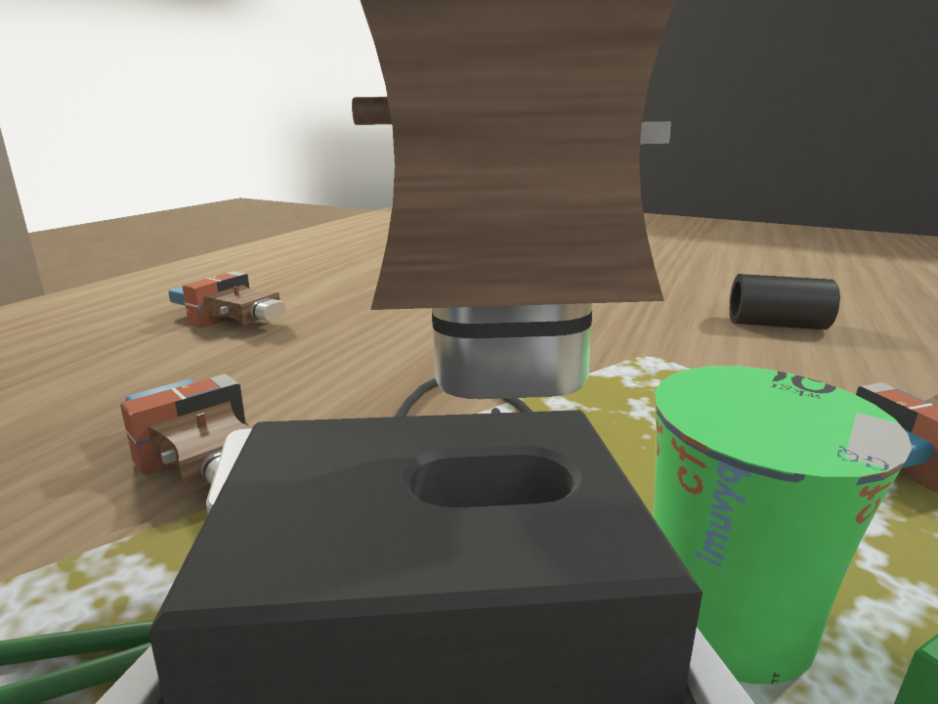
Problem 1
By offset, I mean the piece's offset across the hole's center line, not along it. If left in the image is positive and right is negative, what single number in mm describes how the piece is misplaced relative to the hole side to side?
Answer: -1.7 mm
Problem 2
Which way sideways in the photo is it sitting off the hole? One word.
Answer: right
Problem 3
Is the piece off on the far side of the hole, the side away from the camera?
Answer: Yes
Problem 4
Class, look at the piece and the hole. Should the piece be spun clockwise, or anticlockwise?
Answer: anticlockwise
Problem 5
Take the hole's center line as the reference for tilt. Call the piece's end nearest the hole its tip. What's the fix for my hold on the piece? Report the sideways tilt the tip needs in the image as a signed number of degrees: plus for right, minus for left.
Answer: -2°
